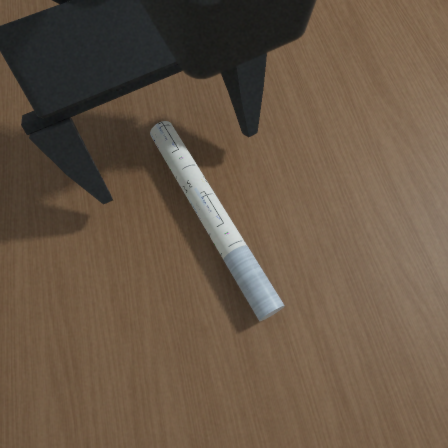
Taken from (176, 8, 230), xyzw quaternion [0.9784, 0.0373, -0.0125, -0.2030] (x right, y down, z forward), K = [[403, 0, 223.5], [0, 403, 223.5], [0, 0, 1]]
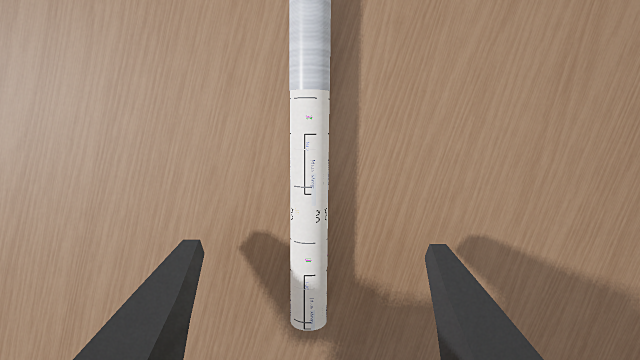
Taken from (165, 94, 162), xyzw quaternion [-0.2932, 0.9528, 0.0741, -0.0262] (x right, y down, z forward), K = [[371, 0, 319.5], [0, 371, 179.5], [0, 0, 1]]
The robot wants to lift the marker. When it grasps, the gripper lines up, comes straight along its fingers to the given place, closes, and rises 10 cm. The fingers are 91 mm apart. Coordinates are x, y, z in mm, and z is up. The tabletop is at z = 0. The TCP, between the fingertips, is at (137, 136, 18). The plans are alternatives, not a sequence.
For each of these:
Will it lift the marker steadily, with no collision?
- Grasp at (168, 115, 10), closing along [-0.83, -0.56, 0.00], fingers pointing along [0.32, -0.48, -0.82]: Yes.
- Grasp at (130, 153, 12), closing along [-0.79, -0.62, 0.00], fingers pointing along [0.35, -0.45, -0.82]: Yes.
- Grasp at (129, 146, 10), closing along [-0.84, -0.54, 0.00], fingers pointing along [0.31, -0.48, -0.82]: Yes.
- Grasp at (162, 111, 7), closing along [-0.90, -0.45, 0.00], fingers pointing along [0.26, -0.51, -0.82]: Yes.
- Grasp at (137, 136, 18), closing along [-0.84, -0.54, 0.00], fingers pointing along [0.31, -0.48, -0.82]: No.
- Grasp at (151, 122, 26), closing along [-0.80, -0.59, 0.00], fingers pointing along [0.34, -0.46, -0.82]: No.
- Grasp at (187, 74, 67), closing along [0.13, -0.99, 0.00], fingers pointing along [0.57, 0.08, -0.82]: No.
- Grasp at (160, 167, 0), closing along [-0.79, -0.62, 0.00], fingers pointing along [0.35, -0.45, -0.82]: No.
